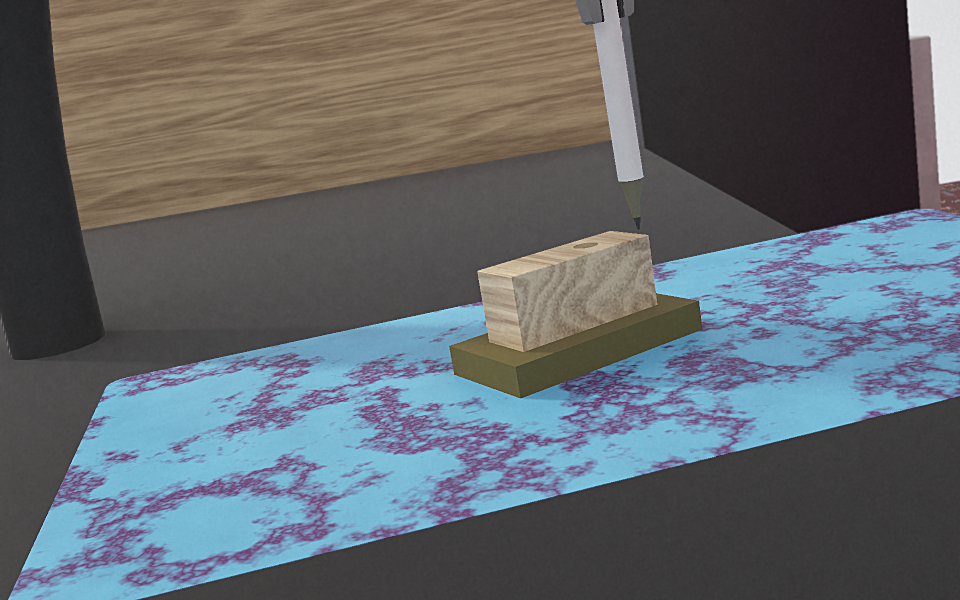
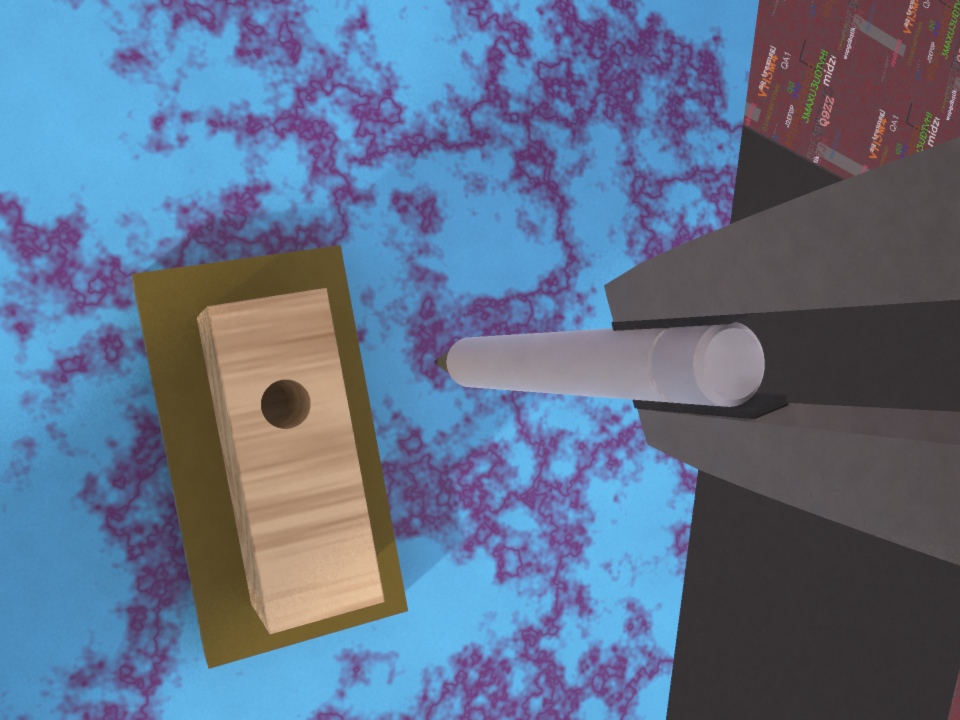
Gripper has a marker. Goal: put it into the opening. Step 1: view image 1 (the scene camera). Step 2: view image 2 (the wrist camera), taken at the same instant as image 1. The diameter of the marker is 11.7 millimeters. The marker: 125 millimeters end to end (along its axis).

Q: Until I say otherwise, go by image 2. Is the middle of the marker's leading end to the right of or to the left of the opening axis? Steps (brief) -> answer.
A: Leading end at (436, 362), opening at (286, 404)
Gap along the axis ≈ 10.1 mm
Pushed straight in, it lands at (424, 363)
Its miss has a component of 138.3 px to the right
Scale that way ≈ 3.74 px/mm
Offset = 138.3 / 3.74 = 37.0 mm
Answer: right
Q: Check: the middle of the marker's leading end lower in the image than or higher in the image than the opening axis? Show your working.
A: Leading end at (436, 362), opening at (286, 404)
Gap along the axis ≈ 10.1 mm
Pushed straight in, it lands at (424, 363)
Its miss has a component of 41.4 px toward the top of the picture
Scale that way ≈ 3.81 px/mm
Offset = 41.4 / 3.81 = 10.9 mm
Answer: higher
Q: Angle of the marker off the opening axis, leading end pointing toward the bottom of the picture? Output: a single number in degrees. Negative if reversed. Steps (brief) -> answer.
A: Leading end at (436, 362)
50 mm back along its center line: (513, 362)
If it were straight, that would be at (511, 354)
The difference has a component of 8.0 px toward the bottom of the picture
At about 4.76 px/mm, that's 8.0 / 4.76 = 1.7 mm
Its rear end leans asin(1.7 / 50) = 2° that way, so its leading end points toward the top of the picture
Answer: -2
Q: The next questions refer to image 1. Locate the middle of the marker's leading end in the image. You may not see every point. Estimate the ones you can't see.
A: (638, 229)
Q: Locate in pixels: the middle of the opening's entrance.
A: (585, 245)
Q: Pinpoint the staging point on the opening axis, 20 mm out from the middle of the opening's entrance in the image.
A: (580, 206)
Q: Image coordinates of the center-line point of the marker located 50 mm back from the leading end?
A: (622, 124)
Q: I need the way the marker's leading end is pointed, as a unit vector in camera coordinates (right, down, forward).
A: [0.19, 0.95, 0.26]
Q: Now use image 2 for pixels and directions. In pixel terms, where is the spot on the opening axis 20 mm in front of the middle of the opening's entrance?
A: (299, 405)
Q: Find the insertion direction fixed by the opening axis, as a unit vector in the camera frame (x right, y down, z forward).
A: [-0.36, 0.03, 0.93]
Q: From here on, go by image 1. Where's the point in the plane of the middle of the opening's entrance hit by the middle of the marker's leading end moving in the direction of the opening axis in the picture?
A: (641, 250)
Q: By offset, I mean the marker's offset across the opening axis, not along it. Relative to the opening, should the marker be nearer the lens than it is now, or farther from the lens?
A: Farther
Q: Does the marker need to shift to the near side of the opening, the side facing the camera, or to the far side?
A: far
